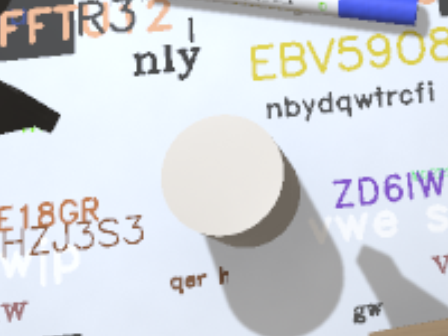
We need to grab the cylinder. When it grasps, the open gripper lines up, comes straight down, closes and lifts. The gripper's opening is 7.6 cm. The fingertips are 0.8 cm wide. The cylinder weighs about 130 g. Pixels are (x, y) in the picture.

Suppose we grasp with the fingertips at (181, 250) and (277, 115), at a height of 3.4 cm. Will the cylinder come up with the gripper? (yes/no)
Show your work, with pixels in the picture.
Way in: clear.
The fingers overlap it by 3.2 cm from their tips.
Width at the pads: 5.2 cm
Once gripped, the pads press on it head-on.
Weight: about 130 g
Center of mass: (235, 185), 0.3 cm horizontally from the middle of where it's gripped
The pads can hold that.
Answer: yes
